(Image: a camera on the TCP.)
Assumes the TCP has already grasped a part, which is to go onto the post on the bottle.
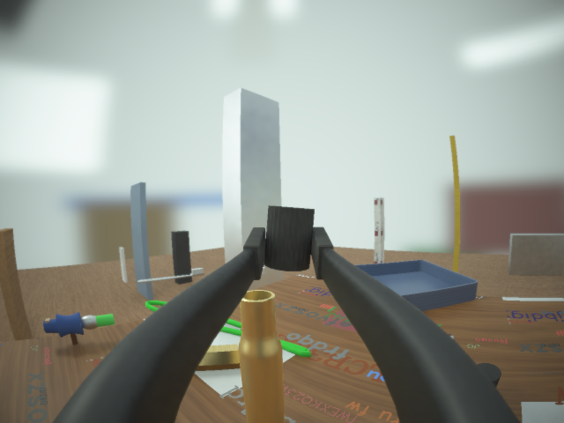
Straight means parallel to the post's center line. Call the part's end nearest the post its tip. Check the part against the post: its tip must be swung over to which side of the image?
Right

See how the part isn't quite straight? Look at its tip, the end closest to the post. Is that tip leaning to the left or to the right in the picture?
Left

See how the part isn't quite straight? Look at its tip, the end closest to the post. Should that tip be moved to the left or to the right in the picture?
Right

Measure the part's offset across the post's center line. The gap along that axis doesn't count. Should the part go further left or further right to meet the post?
left

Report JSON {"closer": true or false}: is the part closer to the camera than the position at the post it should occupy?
{"closer": false}

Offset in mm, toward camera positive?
-7 mm
